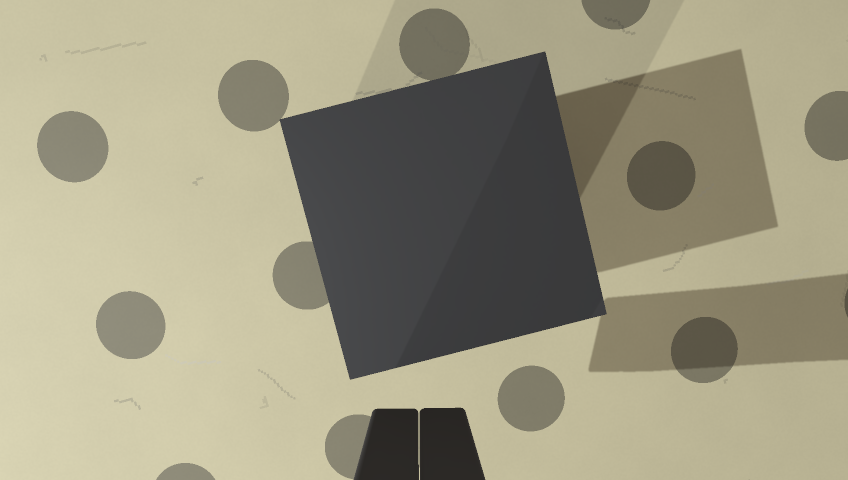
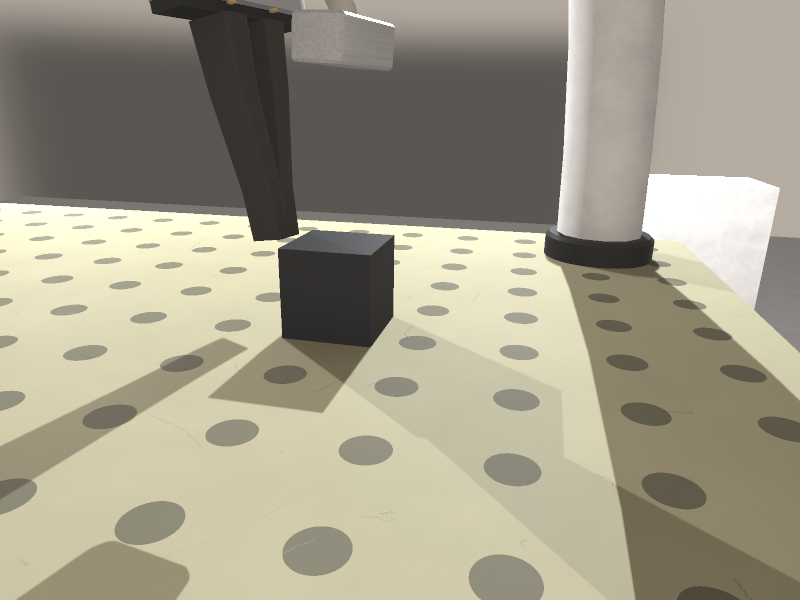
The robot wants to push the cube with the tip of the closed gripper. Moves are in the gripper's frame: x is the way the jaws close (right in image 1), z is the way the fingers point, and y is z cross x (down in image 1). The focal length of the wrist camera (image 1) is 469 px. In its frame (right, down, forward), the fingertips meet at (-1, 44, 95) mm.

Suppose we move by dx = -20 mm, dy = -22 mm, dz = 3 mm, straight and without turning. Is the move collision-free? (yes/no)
no

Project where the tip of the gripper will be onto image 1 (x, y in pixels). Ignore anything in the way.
(315, 347)

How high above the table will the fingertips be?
47 mm

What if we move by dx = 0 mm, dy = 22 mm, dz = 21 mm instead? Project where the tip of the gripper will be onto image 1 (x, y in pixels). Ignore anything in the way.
(419, 477)

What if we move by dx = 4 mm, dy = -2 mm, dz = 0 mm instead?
(438, 445)

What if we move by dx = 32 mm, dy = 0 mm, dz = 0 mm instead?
(577, 452)

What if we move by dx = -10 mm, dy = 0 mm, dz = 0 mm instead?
(368, 455)
